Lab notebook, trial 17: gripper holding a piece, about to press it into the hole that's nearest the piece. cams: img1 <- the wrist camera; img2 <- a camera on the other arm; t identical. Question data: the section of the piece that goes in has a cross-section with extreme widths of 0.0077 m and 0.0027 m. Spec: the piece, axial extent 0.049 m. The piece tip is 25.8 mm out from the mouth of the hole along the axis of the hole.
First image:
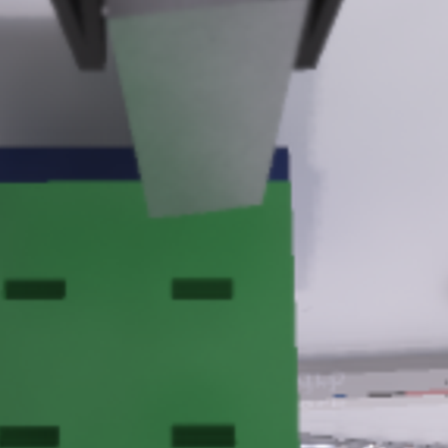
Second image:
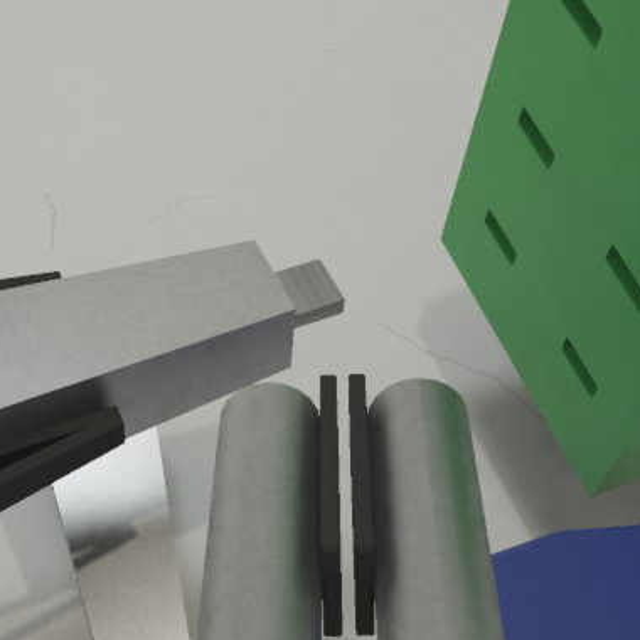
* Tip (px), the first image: (199, 203)
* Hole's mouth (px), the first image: (202, 288)
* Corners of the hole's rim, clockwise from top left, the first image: (170, 278), (233, 278), (233, 299), (170, 299)
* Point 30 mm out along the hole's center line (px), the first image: (202, 162)
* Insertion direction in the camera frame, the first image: [0.00, 0.44, 0.90]
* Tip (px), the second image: (331, 285)
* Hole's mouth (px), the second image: (500, 237)
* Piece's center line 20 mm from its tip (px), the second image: (187, 330)
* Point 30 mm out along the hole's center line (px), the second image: (299, 304)
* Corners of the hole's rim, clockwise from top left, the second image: (488, 207), (517, 254), (512, 267), (484, 221)
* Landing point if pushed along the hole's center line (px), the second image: (506, 227)
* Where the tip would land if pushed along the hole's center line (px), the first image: (199, 308)

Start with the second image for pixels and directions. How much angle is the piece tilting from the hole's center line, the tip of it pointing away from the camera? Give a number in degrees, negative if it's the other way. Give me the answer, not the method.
2

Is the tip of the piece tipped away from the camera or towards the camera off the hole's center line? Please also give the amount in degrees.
2° away

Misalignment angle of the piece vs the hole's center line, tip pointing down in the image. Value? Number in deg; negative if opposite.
1

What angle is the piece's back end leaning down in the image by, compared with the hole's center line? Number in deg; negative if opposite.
-1

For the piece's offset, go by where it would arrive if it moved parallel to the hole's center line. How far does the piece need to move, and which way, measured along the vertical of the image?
1 mm toward the bottom

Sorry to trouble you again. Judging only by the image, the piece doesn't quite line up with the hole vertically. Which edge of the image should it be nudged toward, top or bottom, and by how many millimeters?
Bottom, 1 mm

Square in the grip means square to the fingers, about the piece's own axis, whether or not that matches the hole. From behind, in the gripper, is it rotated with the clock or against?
against

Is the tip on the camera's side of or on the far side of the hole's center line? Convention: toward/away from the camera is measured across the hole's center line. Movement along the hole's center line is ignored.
Camera's side

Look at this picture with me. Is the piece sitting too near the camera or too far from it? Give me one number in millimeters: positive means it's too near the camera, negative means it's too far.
+3 mm

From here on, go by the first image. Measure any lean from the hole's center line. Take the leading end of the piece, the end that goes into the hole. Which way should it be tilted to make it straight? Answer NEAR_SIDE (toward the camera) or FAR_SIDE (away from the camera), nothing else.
NEAR_SIDE
